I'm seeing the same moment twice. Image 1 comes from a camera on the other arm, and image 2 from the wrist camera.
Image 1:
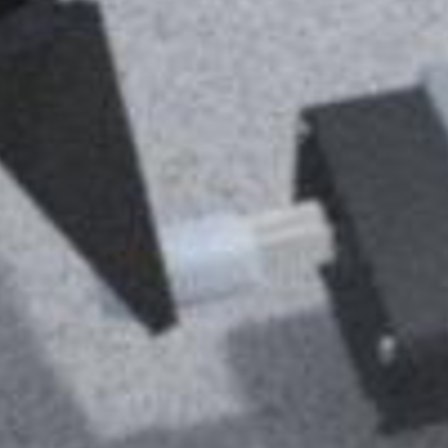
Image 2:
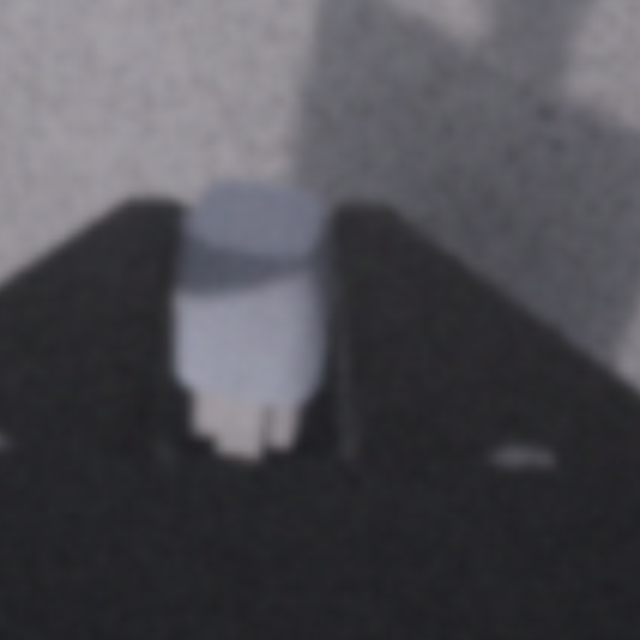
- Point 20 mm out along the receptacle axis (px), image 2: (245, 329)
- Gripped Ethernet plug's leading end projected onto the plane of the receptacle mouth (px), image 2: (246, 429)
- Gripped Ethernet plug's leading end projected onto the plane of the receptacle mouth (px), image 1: (337, 228)
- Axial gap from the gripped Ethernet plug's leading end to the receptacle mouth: 3 mm
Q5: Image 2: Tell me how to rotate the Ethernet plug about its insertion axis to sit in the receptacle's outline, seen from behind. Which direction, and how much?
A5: Clockwise, 29.4 degrees
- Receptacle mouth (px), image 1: (342, 249)
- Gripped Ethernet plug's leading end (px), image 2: (248, 419)
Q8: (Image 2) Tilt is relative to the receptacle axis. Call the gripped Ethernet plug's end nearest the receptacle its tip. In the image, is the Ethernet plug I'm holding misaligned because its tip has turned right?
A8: Yes
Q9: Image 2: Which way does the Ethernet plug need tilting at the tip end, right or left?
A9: Left
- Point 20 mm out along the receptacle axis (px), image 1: (240, 269)
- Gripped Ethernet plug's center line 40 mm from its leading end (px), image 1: (118, 281)
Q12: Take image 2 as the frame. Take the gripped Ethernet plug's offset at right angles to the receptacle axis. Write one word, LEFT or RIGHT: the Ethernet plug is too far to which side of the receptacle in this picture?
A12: RIGHT
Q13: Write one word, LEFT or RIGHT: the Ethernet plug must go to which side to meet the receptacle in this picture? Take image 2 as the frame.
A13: LEFT
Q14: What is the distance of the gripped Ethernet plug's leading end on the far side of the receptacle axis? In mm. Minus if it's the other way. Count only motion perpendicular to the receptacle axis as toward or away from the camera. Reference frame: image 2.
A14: -4
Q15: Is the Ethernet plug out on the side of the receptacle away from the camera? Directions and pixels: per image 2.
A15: No
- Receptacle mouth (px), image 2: (237, 405)
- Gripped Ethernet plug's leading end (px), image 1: (322, 231)
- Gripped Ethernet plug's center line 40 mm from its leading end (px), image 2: (257, 240)
